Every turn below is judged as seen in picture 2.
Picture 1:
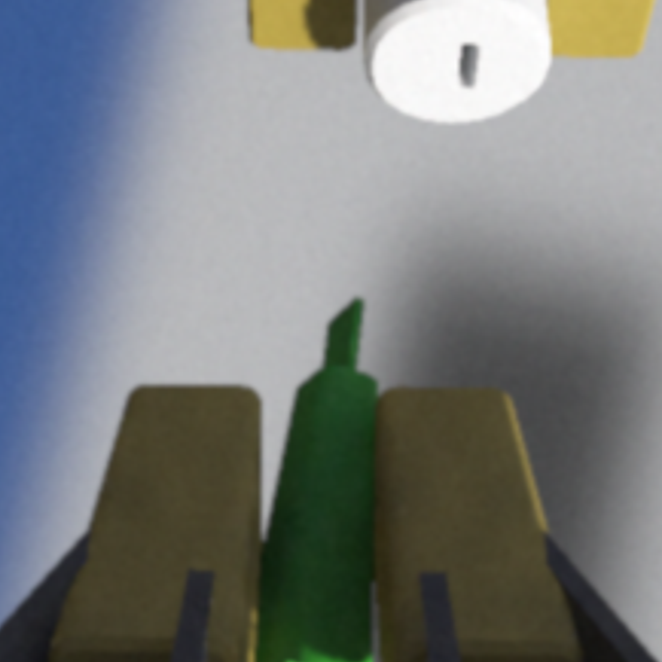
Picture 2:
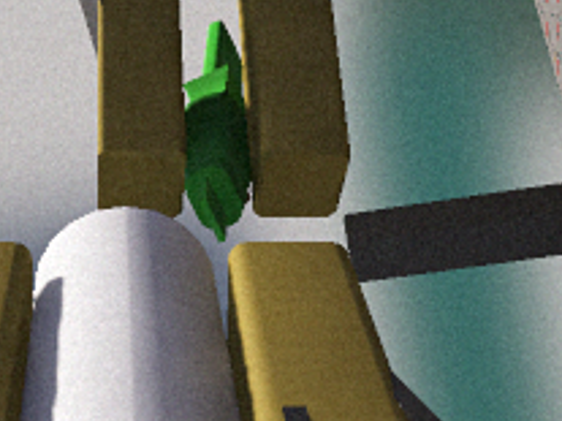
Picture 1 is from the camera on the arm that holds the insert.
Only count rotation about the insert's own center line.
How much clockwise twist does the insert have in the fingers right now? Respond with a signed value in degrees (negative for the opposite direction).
-26
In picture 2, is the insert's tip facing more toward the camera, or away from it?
toward
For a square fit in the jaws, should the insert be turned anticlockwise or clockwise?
clockwise
